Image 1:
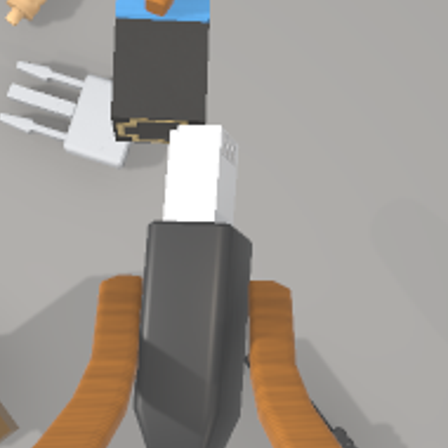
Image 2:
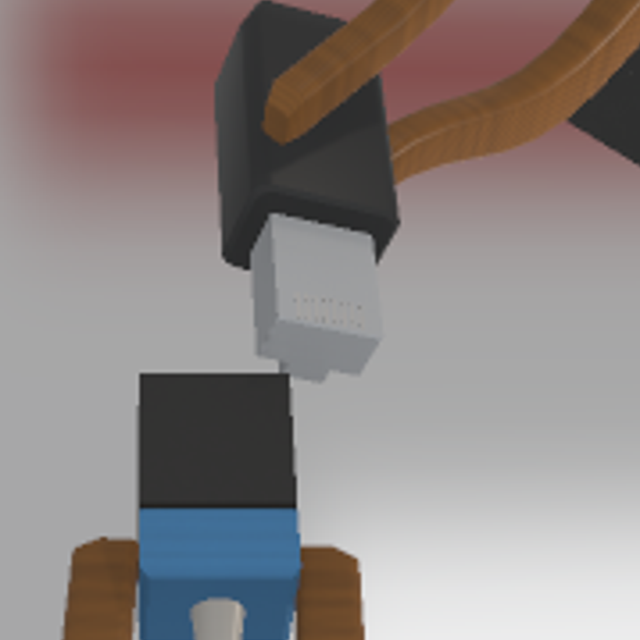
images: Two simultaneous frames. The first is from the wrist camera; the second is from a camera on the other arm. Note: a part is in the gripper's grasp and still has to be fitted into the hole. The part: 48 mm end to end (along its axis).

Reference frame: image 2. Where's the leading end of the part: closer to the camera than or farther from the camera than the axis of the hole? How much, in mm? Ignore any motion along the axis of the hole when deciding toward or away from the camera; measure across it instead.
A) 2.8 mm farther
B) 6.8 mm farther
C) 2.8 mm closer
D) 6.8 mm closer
D

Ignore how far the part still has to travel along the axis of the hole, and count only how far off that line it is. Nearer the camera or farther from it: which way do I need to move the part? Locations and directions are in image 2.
Farther from it.

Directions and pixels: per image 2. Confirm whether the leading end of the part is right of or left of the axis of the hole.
Right

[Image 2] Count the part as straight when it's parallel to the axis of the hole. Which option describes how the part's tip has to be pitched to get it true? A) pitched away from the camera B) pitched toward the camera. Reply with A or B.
A

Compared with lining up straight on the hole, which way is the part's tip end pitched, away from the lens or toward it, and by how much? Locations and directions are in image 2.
Toward the lens, 2°

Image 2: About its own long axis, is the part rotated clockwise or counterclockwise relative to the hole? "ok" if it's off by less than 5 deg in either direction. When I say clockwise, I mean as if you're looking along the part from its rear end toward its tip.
Counterclockwise

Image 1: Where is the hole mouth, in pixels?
(159, 131)

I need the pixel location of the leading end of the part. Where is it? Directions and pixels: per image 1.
(209, 134)

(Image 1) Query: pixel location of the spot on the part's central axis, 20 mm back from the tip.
(199, 263)

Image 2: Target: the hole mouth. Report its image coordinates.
(211, 416)

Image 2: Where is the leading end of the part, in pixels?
(320, 348)

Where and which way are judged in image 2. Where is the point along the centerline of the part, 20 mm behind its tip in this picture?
(307, 209)

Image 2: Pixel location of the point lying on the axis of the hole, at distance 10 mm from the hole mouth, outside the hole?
(209, 341)

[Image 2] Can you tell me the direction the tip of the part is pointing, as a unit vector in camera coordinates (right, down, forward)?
[0.06, 0.83, -0.56]

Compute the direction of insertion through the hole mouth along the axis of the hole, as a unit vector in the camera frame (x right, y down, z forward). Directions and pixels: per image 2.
[0.05, 0.85, -0.53]

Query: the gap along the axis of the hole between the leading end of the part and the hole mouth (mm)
2.9

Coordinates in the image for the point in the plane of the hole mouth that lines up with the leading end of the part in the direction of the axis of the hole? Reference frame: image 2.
(321, 371)

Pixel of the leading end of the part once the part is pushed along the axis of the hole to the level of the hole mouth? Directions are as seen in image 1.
(210, 115)

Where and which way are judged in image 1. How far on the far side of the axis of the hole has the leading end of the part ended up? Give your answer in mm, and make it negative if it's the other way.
-11.0

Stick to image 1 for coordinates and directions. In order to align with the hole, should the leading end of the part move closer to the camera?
No
